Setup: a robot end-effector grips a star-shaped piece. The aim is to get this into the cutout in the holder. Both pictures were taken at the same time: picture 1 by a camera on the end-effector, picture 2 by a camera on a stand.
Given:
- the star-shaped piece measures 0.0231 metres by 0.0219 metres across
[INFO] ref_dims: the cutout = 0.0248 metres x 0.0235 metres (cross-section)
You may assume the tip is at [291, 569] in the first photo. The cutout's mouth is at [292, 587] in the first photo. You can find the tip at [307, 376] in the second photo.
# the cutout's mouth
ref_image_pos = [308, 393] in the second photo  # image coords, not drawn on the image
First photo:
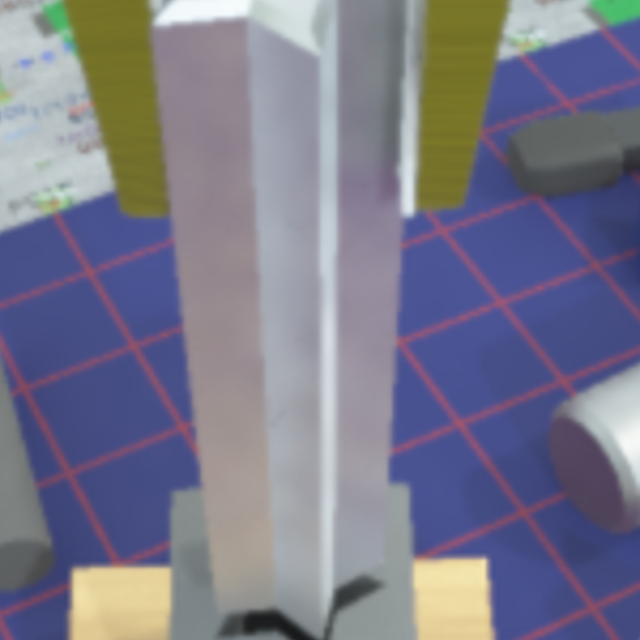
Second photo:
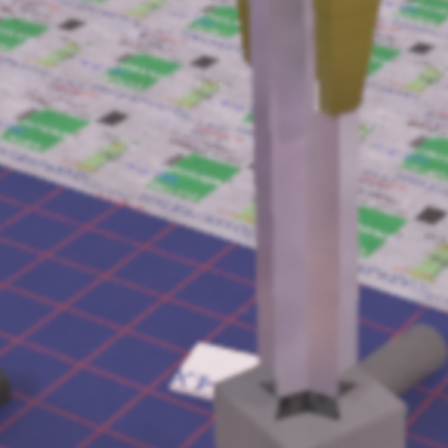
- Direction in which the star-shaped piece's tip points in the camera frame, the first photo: [0.00, 0.51, 0.86]
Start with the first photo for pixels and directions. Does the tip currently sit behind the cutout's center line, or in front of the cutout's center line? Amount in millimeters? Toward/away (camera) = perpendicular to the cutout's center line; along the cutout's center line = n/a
In front, 0.1 mm
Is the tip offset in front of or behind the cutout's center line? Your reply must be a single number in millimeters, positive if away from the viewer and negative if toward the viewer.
-0.1
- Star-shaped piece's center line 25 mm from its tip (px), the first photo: [288, 468]
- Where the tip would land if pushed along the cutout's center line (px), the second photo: [307, 393]
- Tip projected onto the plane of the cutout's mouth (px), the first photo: [292, 587]
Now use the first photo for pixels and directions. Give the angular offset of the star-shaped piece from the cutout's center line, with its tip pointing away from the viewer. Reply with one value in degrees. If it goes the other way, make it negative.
0
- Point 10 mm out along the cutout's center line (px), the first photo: [290, 550]
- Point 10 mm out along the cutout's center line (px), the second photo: [307, 359]
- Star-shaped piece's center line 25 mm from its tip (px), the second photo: [307, 288]
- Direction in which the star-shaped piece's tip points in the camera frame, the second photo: [0.05, 0.83, 0.55]
